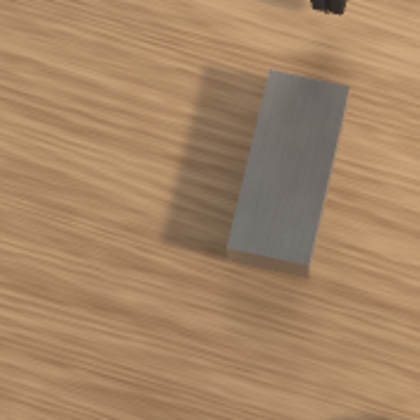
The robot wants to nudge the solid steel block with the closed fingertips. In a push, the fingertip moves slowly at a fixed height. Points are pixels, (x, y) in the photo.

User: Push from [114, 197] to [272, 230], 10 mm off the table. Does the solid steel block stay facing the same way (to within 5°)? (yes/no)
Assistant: no
